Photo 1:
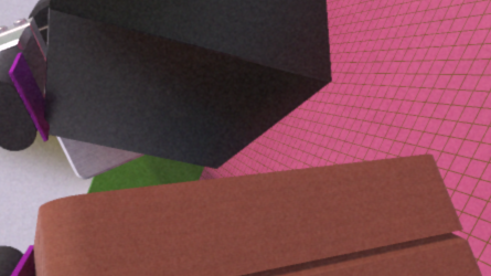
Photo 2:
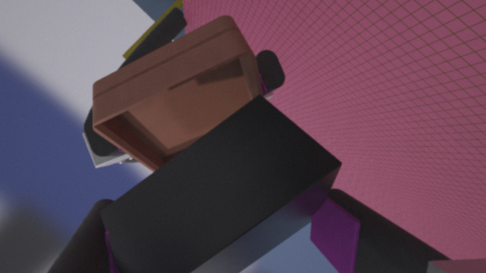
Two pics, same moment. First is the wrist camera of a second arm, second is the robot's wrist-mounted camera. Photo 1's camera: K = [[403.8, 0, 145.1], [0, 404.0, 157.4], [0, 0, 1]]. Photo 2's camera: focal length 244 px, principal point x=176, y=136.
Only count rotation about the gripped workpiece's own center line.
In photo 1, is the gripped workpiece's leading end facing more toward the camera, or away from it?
Toward

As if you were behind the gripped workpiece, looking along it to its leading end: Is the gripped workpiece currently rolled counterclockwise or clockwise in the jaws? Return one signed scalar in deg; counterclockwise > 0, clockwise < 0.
+22.9

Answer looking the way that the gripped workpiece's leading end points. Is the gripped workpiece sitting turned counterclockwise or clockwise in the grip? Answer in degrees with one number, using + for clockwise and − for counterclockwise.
-22.9
